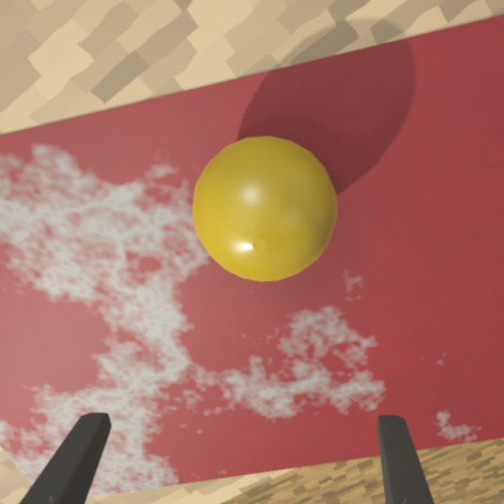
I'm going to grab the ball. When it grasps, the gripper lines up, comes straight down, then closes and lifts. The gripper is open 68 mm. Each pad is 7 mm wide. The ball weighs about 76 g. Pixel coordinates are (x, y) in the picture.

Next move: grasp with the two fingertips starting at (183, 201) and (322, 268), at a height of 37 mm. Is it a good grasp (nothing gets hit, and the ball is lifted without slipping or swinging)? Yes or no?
Yes
